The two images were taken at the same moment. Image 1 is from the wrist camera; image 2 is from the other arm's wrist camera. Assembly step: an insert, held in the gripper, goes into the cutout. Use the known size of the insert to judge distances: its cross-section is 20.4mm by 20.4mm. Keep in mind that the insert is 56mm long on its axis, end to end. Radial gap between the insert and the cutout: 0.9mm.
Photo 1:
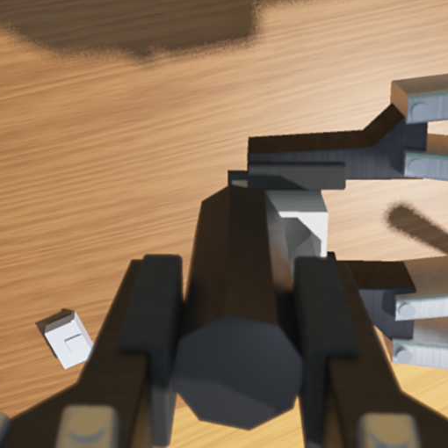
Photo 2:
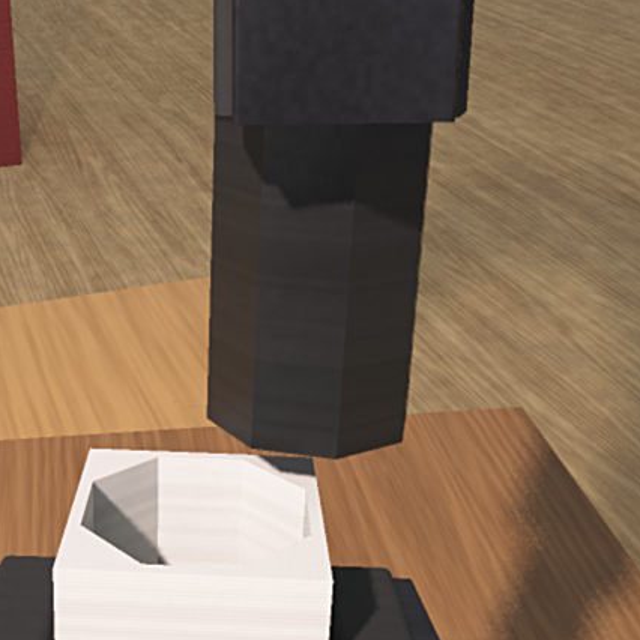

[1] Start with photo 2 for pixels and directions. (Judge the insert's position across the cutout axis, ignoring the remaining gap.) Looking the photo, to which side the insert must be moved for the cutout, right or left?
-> Left

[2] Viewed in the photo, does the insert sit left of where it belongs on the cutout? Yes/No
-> No

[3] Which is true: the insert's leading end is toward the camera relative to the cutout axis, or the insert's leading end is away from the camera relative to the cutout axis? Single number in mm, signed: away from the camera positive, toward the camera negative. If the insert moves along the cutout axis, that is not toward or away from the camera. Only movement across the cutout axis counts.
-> 11.0

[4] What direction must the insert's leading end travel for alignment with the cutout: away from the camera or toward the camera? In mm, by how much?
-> toward, 11.0 mm

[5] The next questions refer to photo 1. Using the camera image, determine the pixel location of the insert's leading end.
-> [238, 224]

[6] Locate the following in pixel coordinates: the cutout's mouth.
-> [278, 255]

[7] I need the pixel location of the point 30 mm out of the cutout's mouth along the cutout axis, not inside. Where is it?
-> [287, 321]

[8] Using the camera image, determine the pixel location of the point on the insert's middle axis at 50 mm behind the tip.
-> [237, 350]

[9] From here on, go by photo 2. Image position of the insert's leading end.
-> [308, 414]

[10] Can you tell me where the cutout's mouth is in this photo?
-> [196, 506]

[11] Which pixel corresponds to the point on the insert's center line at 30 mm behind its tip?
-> [324, 134]

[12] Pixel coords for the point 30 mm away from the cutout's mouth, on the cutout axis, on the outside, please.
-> [203, 213]

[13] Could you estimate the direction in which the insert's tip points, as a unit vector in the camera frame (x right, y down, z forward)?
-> [-0.01, 0.95, 0.31]

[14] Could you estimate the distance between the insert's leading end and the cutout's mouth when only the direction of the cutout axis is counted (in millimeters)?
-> 5.9 mm

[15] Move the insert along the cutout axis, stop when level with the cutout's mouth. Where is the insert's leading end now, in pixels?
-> [305, 464]

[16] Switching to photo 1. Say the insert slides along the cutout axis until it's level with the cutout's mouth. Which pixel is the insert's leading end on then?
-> [238, 215]

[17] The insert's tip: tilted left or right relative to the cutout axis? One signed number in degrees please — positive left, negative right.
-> 0

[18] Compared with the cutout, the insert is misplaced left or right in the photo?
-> Left
